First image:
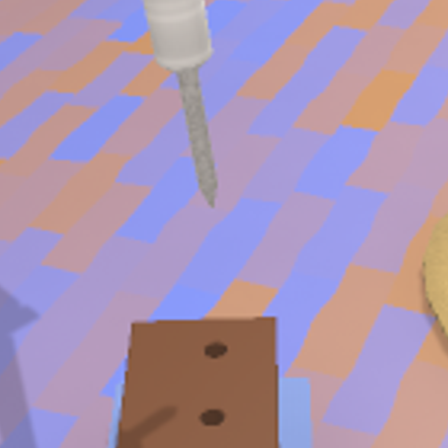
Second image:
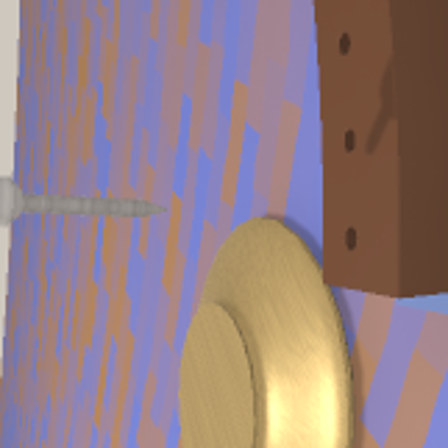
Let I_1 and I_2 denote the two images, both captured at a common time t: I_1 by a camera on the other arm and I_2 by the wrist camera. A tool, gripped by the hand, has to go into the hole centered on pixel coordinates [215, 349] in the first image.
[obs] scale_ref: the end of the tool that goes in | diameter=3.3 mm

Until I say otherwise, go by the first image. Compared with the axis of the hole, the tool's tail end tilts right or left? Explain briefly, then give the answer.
Leading end at (212, 207)
30 mm back along its center line: (184, 55)
If it were straight, that would be at (200, 48)
The difference has a component of 17.2 px left
At about 6.63 px/mm, that's 17.2 / 6.63 = 2.6 mm
Its tail end leans asin(2.6 / 30) = 5° that way, so its leading end points right
Answer: left

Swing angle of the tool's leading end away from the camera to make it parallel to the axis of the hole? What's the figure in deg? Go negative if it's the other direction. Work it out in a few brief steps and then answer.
Leading end at (212, 207)
30 mm back along its center line: (184, 55)
If it were straight, that would be at (200, 48)
The difference has a component of 4.9 px closer to the camera
At about 2.69 px/mm, that's 4.9 / 2.69 = 1.8 mm
Its tail end leans asin(1.8 / 30) = 3° that way, so its leading end points farther from the camera
Answer: -3

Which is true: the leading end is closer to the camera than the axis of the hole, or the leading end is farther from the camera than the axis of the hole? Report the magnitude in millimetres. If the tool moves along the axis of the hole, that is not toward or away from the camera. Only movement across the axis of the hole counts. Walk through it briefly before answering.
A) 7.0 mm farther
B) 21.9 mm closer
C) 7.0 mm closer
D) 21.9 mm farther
The first image: leading end at (212, 207), hole at (215, 349)
The second image: leading end at (166, 209), hole at (350, 238)
Let g be the gap along the axis, d the offset away from the first image's camera, and s the offset to the right in the first image
s ≈ 1.5 mm
In the first image it looks 24.3 mm out along the axis: 0.76 g + 0.65 d = 24.3
In the second image it looks -7.0 mm across the axis (down is positive): 1.0 d + 0.01 s = -7.0
Solving: g = 38.0 mm, d = -7.0 mm
Answer: C

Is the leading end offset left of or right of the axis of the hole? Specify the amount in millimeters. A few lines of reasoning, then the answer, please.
Leading end at (212, 207), hole at (215, 349)
Gap along the axis ≈ 38.2 mm
Pushed straight in, it lands at (224, 372)
Its miss has a component of 7.5 px right
Scale that way ≈ 5.15 px/mm
Offset = 7.5 / 5.15 = 1.5 mm
Answer: 1.5 mm right

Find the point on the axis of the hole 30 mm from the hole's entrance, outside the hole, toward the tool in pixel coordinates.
(205, 224)

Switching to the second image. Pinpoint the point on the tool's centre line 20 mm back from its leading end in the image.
(62, 204)

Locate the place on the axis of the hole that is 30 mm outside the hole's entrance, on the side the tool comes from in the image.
(211, 246)

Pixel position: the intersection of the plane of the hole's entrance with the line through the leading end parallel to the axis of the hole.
(345, 202)

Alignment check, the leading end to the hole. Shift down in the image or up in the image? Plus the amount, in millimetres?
7.0 mm down

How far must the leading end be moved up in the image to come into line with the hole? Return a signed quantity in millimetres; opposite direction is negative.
-7.0
